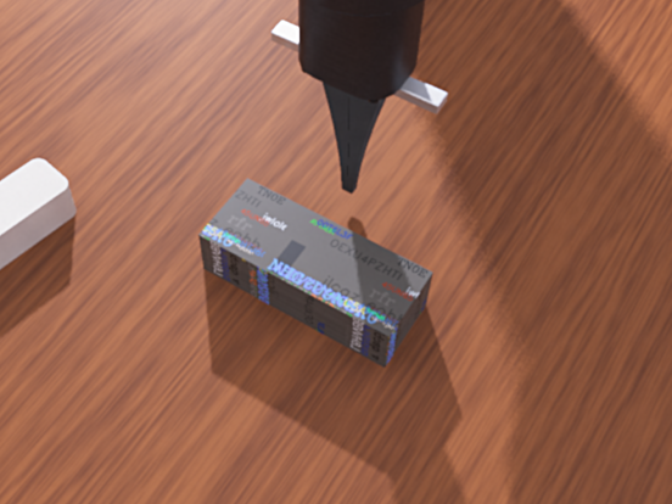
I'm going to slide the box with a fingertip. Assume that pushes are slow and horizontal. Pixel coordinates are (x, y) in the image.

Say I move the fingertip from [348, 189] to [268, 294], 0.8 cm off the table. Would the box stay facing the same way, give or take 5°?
No
